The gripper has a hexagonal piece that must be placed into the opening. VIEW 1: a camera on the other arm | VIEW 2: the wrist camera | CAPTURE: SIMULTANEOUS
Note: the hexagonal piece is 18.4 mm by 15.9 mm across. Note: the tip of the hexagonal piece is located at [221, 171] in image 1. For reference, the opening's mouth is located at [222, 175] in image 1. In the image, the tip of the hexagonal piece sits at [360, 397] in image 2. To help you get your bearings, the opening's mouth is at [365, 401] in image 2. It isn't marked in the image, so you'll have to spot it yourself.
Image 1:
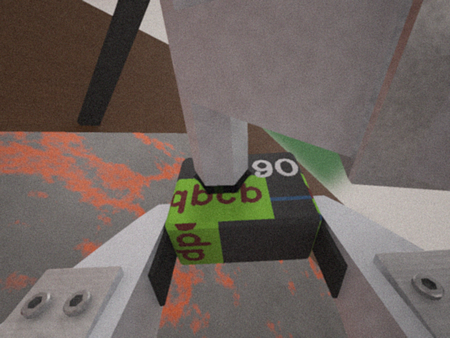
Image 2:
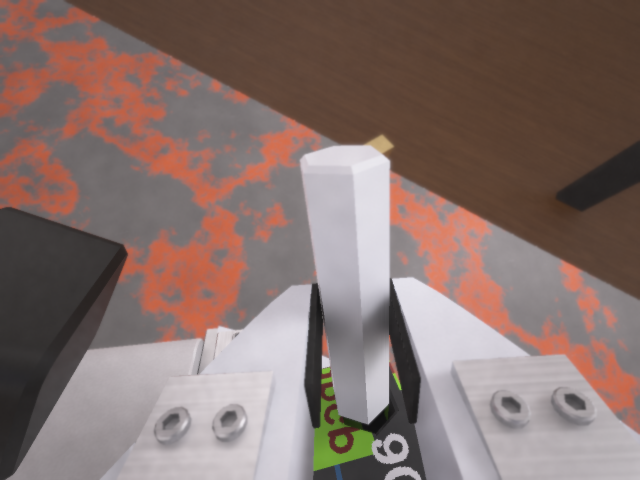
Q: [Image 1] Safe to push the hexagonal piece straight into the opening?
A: No. Roll the hexagonal piece 2° anticlockwise, as seen from its tail end. Move the hexagonal piece 0.2 cm further from the camera. Then slide it straight in.
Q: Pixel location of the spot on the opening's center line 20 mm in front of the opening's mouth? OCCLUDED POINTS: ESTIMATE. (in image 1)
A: [217, 125]
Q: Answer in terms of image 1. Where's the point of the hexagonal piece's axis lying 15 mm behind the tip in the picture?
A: [217, 134]
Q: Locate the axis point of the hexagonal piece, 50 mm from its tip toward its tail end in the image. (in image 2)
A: [350, 273]
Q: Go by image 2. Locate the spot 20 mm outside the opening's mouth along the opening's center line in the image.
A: [363, 361]
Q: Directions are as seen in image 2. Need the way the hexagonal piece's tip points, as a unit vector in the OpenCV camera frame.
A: [0.10, 0.86, 0.50]
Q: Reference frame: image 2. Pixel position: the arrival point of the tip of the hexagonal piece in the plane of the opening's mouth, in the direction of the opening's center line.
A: [360, 402]
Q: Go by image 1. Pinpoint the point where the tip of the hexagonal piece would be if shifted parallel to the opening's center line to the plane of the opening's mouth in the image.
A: [222, 178]
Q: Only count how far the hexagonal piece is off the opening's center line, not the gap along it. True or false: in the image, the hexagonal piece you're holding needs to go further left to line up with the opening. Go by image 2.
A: False
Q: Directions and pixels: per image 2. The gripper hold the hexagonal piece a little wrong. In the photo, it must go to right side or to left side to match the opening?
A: Right side
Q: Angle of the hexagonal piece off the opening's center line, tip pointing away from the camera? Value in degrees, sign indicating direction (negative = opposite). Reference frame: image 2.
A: 0
